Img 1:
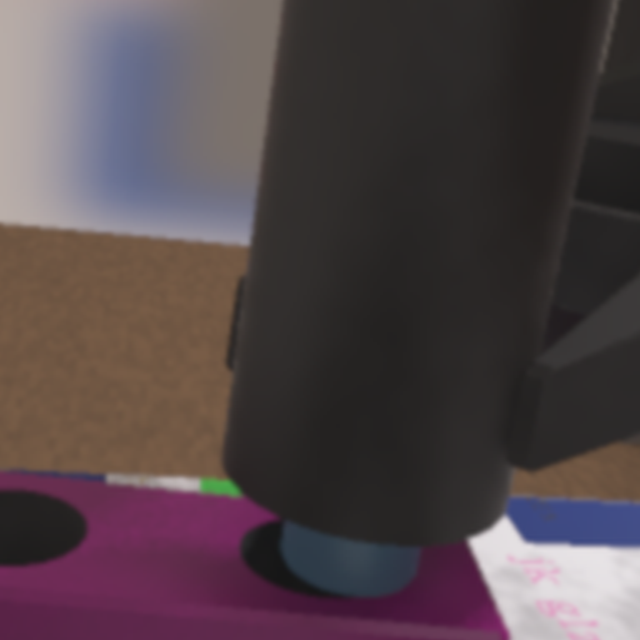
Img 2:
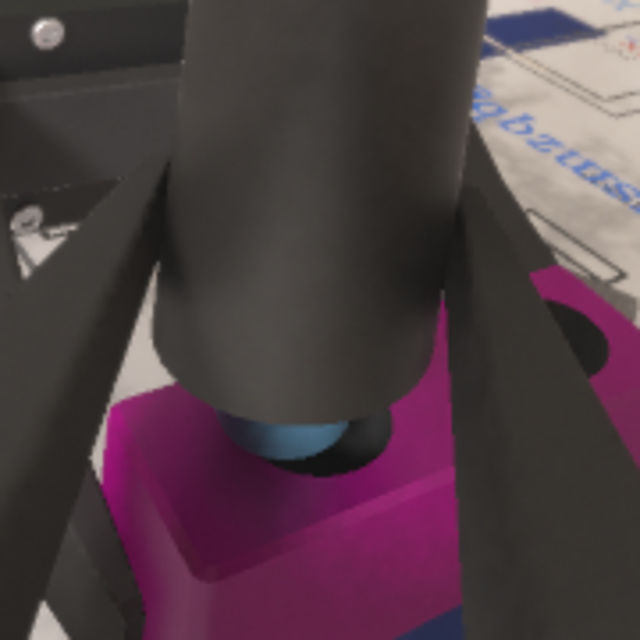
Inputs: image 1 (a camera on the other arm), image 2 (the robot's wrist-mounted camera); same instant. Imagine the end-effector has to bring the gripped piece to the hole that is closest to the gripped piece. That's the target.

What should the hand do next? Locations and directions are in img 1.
Shift the gripped piece 3 mm left and 1 mm away from the camera. Then push it straight in.
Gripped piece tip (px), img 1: (348, 560)
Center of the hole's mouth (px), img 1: (315, 555)
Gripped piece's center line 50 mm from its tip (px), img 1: (438, 39)
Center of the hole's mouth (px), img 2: (317, 417)
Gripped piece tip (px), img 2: (283, 410)
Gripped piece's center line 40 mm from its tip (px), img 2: (336, 25)
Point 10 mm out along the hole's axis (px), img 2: (329, 325)
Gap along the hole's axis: 1 mm
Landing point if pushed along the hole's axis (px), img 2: (282, 417)
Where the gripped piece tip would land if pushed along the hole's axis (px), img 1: (347, 566)

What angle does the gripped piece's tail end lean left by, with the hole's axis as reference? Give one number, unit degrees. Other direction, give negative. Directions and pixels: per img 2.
0

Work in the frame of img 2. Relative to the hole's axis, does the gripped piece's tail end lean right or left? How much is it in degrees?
0°
